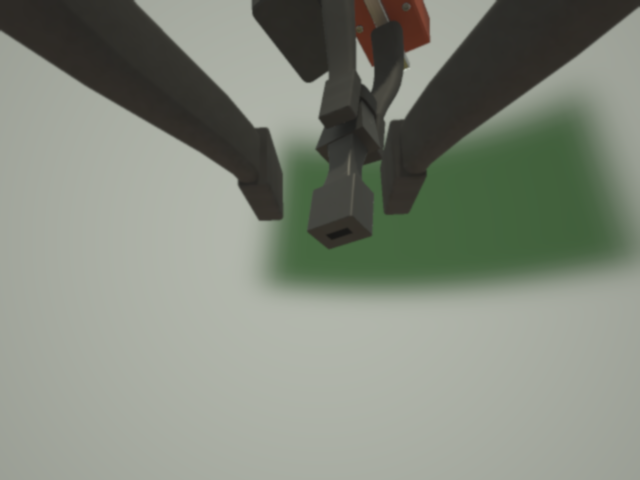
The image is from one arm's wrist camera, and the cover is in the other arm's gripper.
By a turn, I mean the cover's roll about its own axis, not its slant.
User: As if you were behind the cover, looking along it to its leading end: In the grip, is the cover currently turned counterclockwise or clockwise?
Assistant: Clockwise
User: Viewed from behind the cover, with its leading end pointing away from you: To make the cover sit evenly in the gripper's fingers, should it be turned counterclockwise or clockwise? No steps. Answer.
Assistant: Counterclockwise
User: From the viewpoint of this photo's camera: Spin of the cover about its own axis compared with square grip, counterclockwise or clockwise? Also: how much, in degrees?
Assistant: Counterclockwise, 6°
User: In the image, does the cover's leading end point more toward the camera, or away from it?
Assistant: Toward
